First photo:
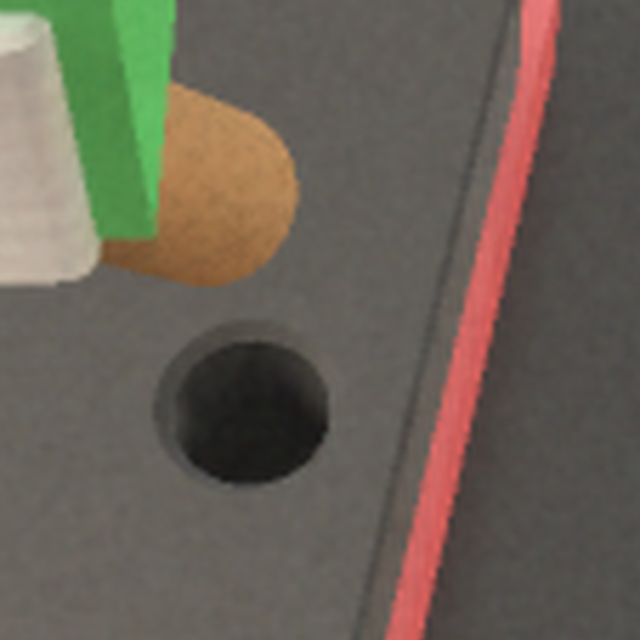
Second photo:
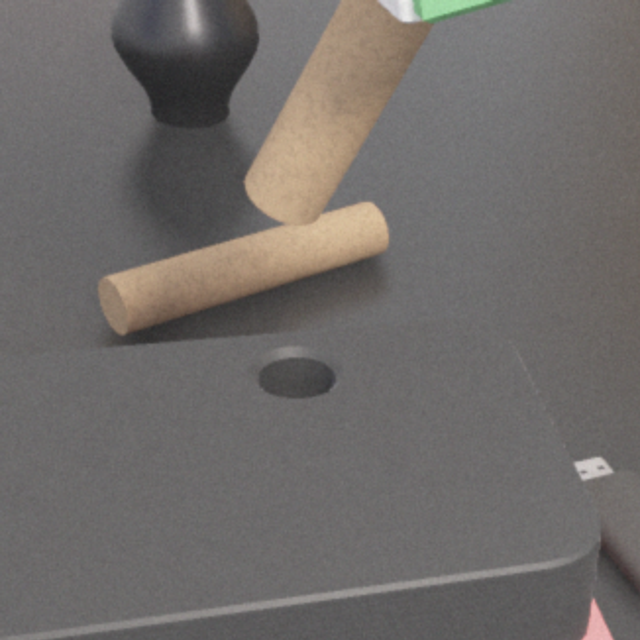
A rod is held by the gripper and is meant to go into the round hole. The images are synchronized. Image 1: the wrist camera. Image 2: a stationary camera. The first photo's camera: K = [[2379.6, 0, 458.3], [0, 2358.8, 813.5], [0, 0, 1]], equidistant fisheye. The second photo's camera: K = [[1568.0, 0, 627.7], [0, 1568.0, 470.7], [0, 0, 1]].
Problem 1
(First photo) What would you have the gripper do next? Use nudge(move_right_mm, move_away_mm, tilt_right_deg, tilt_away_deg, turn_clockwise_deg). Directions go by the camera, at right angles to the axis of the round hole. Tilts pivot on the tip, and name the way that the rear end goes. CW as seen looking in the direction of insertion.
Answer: nudge(-0.4, -1.5, 23, 15, 0)
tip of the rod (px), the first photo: (211, 196)
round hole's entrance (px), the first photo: (249, 406)
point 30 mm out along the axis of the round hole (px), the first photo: (212, 227)
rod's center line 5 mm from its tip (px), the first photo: (178, 185)
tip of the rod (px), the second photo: (283, 195)
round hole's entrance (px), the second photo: (296, 371)
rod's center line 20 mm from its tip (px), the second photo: (340, 94)
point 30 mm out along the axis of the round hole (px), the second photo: (293, 202)
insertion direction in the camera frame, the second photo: [-0.11, 0.79, 0.60]
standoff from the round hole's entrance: 0.031 m
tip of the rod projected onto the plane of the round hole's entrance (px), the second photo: (287, 373)
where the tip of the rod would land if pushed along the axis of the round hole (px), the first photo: (251, 388)
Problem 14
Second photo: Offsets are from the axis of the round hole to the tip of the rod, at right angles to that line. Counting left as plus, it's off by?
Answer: 1 mm
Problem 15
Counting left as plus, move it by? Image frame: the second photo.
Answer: -1 mm
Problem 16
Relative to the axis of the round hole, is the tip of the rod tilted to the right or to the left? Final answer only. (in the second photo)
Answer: left
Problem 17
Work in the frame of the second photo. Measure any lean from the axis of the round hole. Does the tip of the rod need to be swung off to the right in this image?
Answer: Yes.
